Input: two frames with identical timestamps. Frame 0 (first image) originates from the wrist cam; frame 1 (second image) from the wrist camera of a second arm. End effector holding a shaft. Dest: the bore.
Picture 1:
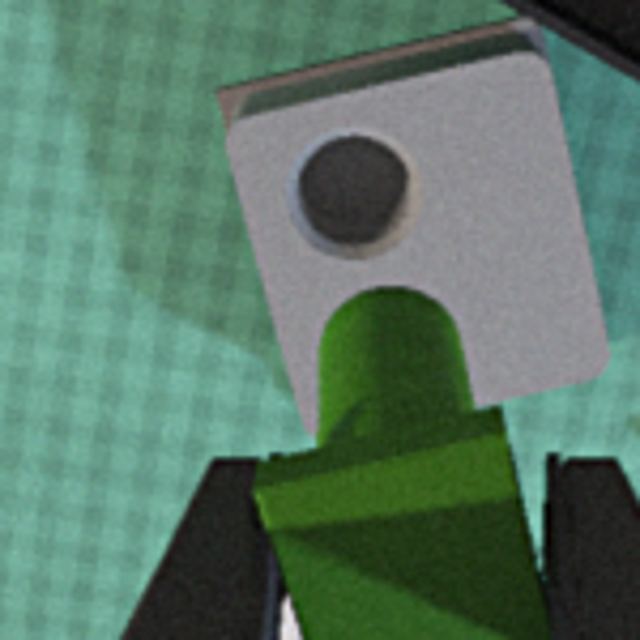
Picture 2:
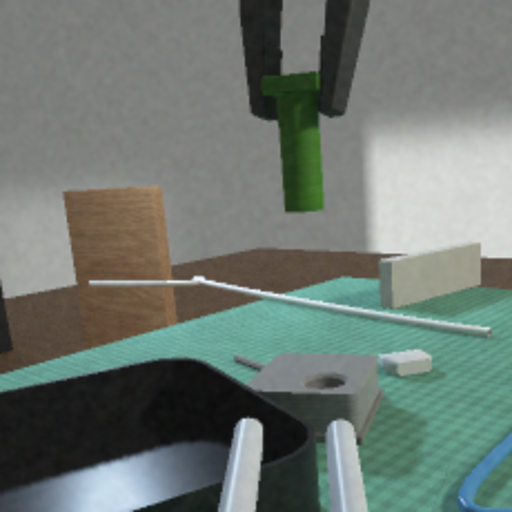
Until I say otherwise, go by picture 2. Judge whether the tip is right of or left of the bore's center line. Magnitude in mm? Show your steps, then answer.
Tip at (304, 210), bore at (324, 380)
Gap along the axis ≈ 85.1 mm
Pushed straight in, it lands at (315, 381)
Its miss has a component of 9.0 px left
Scale that way ≈ 1.99 px/mm
Offset = 9.0 / 1.99 = 4.5 mm
So: Left, 4.5 mm

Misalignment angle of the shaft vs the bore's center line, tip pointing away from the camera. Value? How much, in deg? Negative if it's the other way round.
0

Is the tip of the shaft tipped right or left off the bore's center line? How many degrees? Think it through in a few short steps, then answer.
Tip at (304, 210)
50 mm back along its center line: (297, 99)
If it were straight, that would be at (297, 99)
The difference has a component of 0.0 px left
At about 2.2 px/mm, that's 0.0 / 2.2 = 0.0 mm
Its tail end leans asin(0.0 / 50) = 0° that way
So: 0°
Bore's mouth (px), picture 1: (354, 194)
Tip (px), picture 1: (390, 353)
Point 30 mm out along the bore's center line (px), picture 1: (356, 244)
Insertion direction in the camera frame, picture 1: [-0.08, -0.33, 0.94]
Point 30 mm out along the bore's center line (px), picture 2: (320, 323)
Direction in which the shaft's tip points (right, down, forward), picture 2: [0.07, 0.97, 0.24]
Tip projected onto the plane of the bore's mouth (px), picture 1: (375, 180)

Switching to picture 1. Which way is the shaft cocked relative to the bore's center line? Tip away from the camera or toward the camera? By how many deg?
0°
